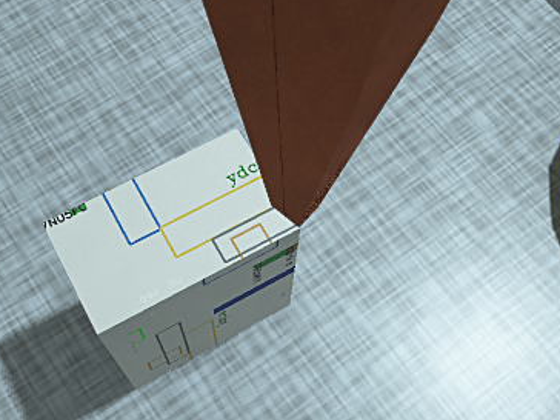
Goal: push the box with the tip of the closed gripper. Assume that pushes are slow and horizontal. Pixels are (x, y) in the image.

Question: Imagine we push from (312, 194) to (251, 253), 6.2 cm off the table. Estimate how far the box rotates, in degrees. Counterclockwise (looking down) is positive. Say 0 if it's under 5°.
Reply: -9
